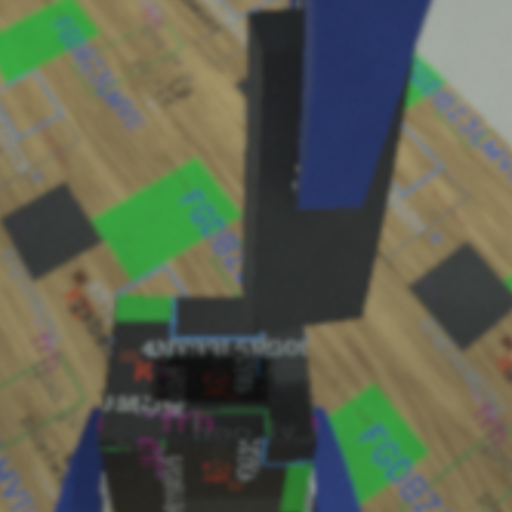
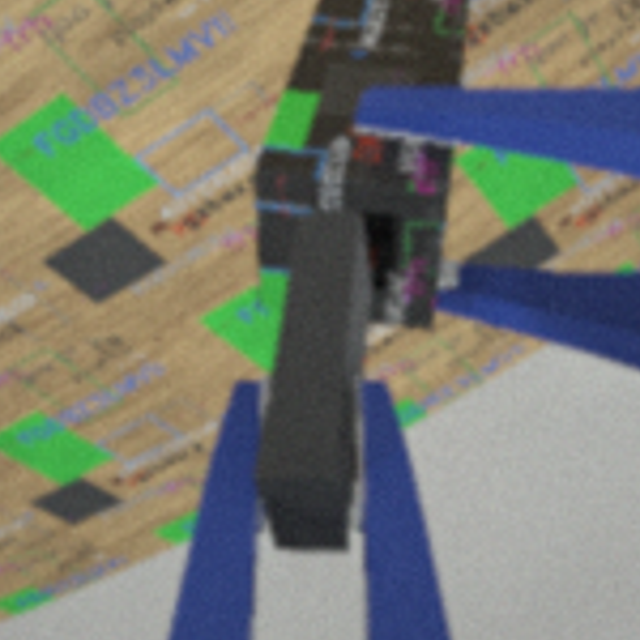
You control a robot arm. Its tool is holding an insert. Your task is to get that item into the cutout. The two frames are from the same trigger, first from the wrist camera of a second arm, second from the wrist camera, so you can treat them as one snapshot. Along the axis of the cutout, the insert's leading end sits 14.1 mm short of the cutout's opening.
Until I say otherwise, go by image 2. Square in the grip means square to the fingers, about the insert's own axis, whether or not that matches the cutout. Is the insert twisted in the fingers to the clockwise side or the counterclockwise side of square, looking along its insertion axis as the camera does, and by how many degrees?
the counterclockwise side, 8 degrees

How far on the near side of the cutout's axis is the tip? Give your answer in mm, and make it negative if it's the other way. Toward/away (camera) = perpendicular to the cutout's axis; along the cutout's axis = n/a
12.6

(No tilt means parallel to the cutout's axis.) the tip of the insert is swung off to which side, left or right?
left

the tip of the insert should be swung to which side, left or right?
right

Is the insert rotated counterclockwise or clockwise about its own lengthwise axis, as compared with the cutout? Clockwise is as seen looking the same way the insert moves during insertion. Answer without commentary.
counterclockwise

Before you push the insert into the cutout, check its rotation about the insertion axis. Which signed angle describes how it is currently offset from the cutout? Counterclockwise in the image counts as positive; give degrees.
+8°
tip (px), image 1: (301, 303)
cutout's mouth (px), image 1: (212, 374)
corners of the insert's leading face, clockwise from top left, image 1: (240, 287), (347, 273), (362, 318), (250, 334)
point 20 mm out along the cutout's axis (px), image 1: (212, 287)
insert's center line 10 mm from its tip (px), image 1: (306, 258)
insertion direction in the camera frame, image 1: [0.01, 0.85, 0.53]
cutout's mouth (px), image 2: (362, 254)
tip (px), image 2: (336, 251)
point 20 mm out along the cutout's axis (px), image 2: (343, 340)
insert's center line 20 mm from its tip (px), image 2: (324, 350)
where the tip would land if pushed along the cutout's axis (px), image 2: (350, 193)
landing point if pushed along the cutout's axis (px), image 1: (293, 362)

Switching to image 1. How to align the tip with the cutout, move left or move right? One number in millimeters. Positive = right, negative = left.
-12.8

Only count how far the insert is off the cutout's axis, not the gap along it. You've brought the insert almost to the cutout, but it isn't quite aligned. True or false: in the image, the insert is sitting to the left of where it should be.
False

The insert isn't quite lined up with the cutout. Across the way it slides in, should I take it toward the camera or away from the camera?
toward
